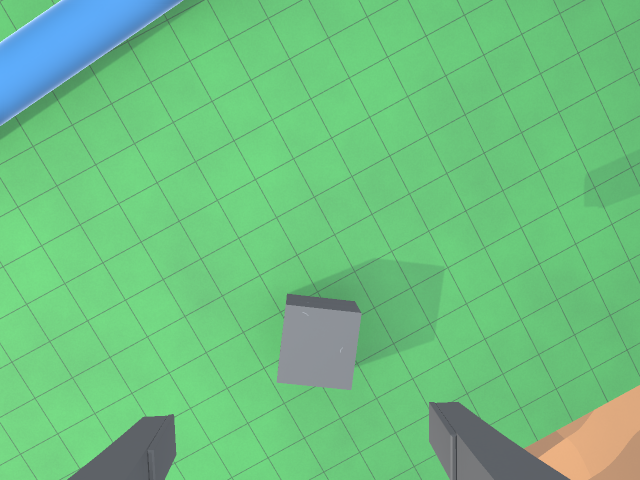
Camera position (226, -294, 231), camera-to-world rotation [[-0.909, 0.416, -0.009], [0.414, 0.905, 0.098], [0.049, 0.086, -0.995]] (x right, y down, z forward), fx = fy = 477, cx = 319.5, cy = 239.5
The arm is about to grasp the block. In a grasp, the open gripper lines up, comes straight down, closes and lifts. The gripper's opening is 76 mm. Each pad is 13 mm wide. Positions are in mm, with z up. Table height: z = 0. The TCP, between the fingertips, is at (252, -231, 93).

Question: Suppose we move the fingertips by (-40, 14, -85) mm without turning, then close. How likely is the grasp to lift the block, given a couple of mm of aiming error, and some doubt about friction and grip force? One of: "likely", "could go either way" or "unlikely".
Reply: unlikely

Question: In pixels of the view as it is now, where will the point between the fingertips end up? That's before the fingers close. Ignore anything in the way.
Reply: (390, 334)
